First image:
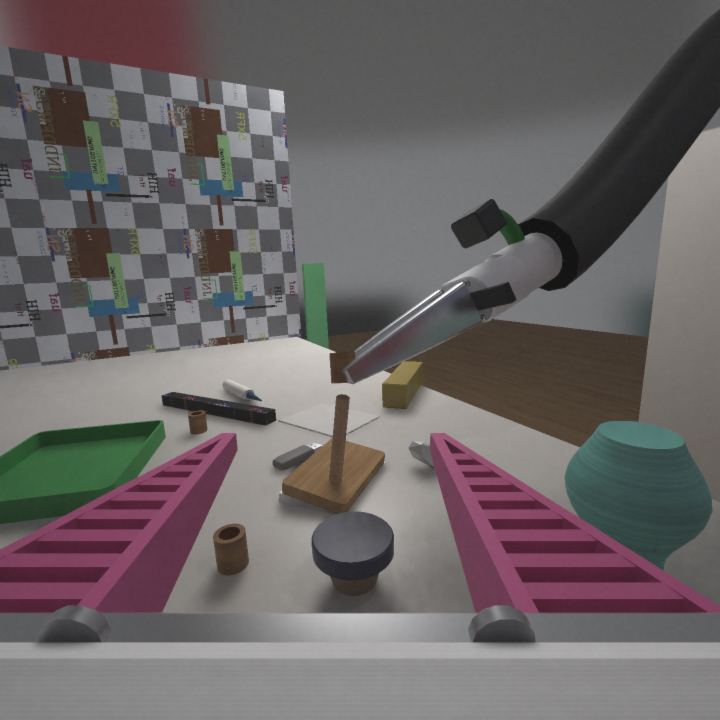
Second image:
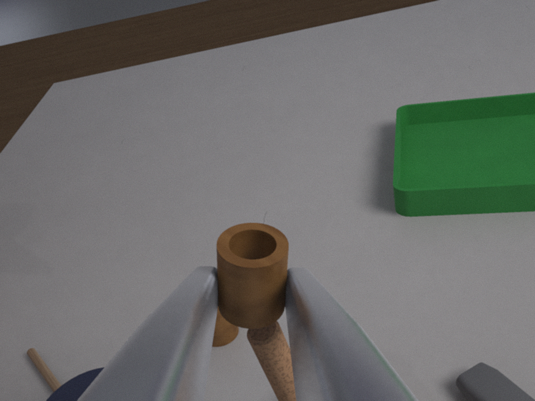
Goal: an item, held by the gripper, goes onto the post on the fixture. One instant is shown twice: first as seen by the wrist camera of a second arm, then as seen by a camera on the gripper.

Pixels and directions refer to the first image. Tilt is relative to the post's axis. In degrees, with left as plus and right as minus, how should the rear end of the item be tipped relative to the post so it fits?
-9.1°

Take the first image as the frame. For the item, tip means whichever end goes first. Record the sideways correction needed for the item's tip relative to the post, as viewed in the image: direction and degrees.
Left, 9.1°

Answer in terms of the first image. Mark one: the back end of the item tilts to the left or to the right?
left

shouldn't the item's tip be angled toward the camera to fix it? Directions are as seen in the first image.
no

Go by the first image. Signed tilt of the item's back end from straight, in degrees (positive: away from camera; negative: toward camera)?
+16.4°
